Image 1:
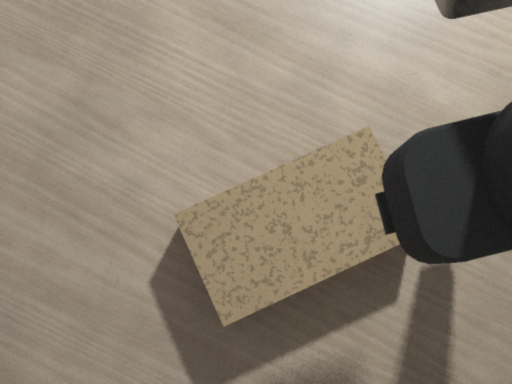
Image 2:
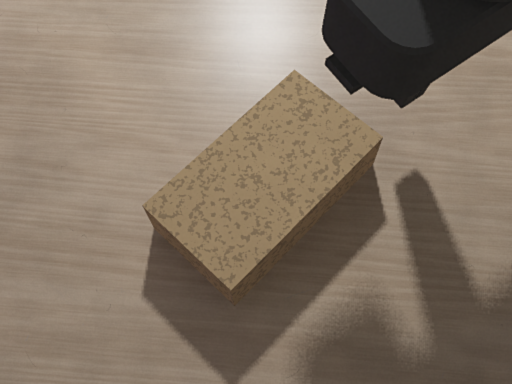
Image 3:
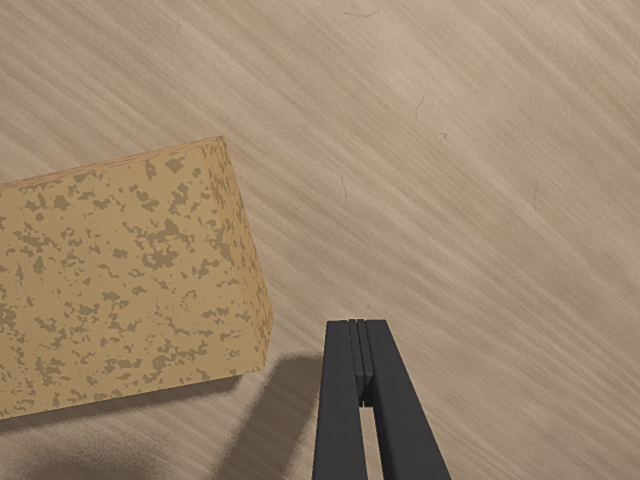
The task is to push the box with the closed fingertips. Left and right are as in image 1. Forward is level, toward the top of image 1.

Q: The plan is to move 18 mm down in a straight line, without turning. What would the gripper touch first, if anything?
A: Nothing
